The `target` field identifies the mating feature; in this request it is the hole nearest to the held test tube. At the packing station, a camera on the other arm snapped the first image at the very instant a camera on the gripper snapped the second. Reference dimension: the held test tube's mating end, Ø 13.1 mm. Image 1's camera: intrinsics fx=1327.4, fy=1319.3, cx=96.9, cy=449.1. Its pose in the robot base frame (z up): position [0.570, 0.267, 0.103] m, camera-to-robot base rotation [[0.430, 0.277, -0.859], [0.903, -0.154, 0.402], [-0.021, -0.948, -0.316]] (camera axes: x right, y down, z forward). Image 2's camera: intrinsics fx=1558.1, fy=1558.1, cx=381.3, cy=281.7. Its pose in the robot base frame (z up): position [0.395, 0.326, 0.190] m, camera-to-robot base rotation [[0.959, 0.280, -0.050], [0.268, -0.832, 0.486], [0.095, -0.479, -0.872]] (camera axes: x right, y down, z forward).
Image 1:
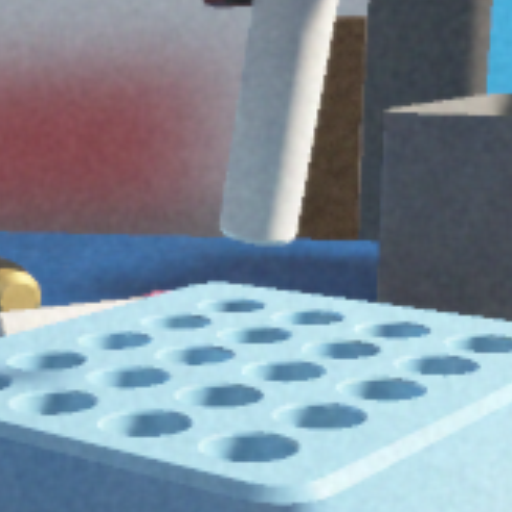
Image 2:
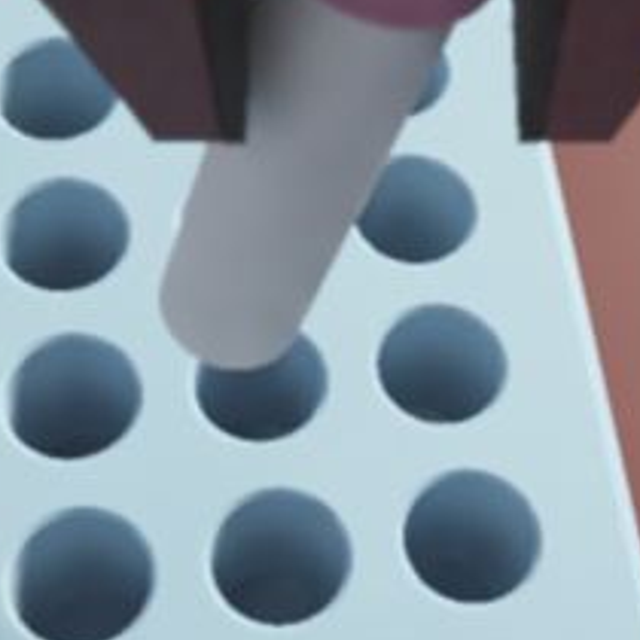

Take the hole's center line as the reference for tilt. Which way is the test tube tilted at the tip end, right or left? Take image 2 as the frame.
Left

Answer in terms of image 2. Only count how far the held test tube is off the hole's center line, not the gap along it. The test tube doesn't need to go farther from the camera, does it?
Yes, it does.

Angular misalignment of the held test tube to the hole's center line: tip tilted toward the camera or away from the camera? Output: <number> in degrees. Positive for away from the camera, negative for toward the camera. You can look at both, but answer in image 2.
-1
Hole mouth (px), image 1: (283, 370)
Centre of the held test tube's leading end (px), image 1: (256, 234)
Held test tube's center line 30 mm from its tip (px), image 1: (285, 56)
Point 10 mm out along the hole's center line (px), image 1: (285, 315)
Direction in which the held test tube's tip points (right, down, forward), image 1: [-0.11, 0.89, 0.43]
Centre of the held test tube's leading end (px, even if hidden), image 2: (229, 308)
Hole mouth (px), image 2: (258, 380)
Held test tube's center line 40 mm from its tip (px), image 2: (341, 40)
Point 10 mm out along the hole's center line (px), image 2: (261, 337)
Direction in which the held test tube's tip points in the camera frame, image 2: [-0.27, 0.47, 0.84]
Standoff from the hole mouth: 24.4 mm
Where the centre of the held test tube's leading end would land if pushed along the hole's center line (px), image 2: (226, 417)
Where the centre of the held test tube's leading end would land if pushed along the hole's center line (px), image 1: (253, 371)

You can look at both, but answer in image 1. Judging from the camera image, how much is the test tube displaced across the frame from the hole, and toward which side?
5.2 mm toward the left

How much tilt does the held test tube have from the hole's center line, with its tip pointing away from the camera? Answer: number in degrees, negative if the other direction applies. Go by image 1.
6
